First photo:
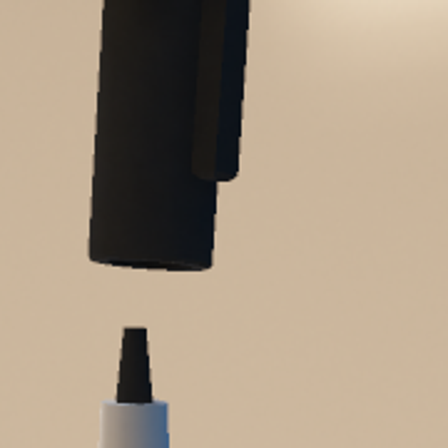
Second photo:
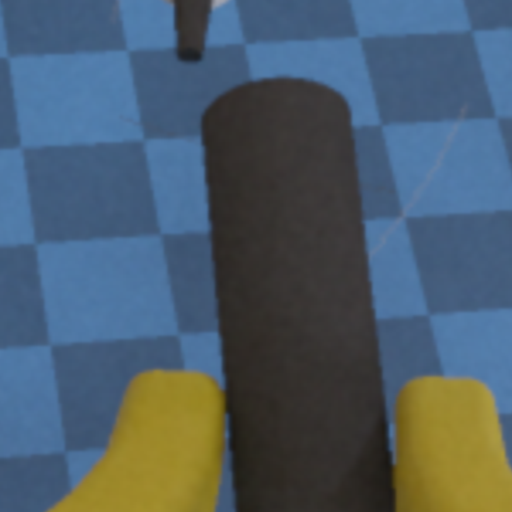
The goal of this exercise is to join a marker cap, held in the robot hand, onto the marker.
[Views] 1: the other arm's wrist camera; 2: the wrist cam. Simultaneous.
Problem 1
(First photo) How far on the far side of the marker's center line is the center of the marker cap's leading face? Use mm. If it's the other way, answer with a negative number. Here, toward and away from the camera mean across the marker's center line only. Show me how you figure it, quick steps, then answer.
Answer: The first photo: leading end at (149, 264), marker at (134, 328)
The second photo: leading end at (275, 116), marker at (189, 55)
Let g be the gap along the axis, d the offset away from the first photo's camera, and s the offset to the right in the first photo
s ≈ 1.2 mm
In the first photo it looks 5.4 mm out along the axis: 1.0 g + 0.06 d = 5.4
In the second photo it looks 6.3 mm across the axis (right is positive): 0.97 d + 0.25 s = 6.3
Solving: g = 5.0 mm, d = 6.2 mm
Answer: 6.2
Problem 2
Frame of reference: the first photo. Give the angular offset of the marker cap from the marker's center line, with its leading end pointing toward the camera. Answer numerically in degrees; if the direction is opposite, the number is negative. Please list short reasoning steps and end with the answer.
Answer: If it were straight, the marker cap would be seen about 88° from end-on
It's seen about 95° from end-on
Its back end leans 95 - 88 = 7° away from the camera, so its leading end points toward the camera
Answer: 7
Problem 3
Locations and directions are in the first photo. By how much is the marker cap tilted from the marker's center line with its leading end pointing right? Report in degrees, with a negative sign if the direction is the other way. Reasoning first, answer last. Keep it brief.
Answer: Leading end at (149, 264)
20 mm back along its center line: (165, 25)
If it were straight, that would be at (152, 20)
The difference has a component of 12.9 px right
At about 11.86 px/mm, that's 12.9 / 11.86 = 1.1 mm
Its back end leans asin(1.1 / 20) = 3° that way, so its leading end points left
Answer: -3
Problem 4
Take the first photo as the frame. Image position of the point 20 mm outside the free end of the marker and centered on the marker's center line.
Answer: (137, 77)
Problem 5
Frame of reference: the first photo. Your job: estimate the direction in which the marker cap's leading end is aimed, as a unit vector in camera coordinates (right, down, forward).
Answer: [-0.07, 0.99, 0.13]
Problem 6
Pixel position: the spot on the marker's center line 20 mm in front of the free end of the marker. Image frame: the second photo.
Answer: (175, 294)
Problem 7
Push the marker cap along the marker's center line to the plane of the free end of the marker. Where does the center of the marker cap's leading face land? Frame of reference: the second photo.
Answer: (277, 58)
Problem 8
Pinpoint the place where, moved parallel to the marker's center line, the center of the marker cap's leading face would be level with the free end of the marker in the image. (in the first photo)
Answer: (149, 323)
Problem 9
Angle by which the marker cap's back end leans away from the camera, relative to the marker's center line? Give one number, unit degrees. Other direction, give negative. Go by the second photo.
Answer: 2
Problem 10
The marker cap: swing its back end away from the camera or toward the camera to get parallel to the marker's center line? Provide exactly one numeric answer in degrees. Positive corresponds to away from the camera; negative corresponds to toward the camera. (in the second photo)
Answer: -2
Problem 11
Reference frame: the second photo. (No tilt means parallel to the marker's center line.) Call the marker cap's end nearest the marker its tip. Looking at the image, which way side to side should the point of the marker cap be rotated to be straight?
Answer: Right
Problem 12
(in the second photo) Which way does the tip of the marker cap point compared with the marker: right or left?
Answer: Left
